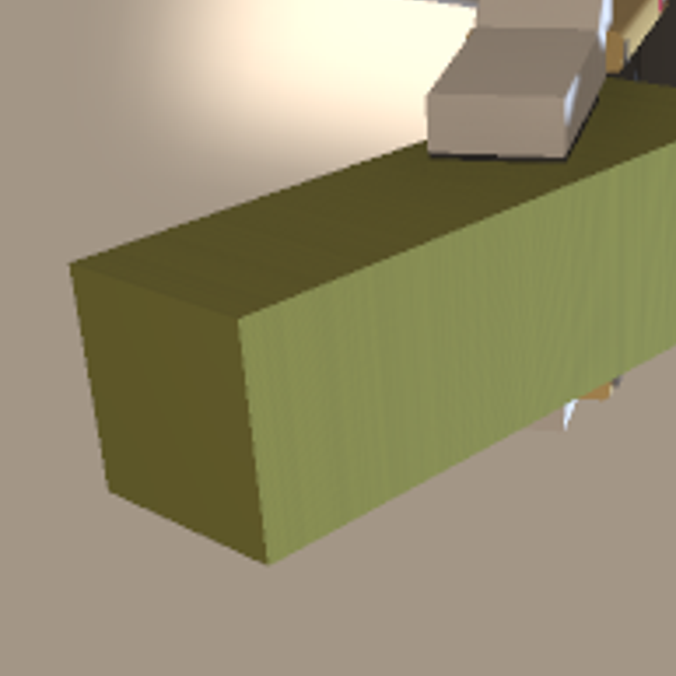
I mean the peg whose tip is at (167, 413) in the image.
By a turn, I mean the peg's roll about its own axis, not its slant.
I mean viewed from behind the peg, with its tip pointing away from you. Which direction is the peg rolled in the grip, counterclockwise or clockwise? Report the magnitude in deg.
clockwise, 2°

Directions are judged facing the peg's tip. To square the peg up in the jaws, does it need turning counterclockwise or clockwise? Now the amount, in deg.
clockwise, 2°

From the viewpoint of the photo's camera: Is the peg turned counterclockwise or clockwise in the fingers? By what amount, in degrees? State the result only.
counterclockwise, 2°
